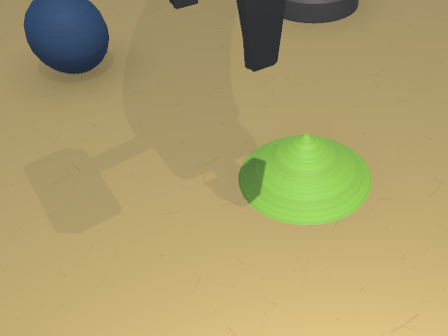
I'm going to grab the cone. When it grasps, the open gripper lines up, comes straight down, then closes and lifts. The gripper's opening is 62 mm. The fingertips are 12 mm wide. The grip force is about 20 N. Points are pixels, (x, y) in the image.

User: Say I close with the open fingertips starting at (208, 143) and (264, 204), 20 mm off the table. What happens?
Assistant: The fingers miss it, and close on air.
